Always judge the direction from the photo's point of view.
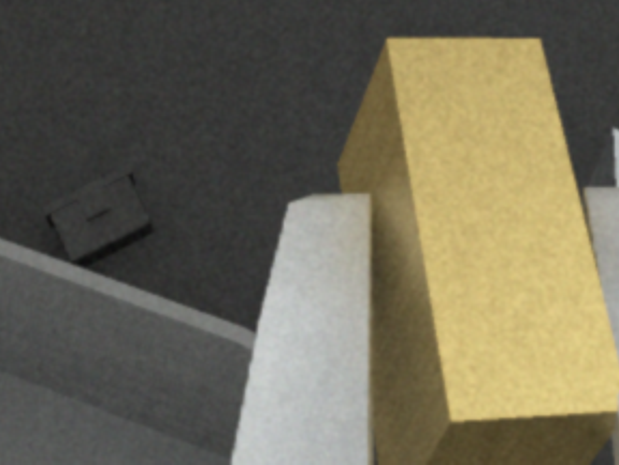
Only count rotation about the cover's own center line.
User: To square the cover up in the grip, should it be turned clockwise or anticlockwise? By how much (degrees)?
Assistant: 14° anticlockwise

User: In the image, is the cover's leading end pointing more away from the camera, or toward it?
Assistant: away

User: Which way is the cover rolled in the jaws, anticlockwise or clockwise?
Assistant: clockwise
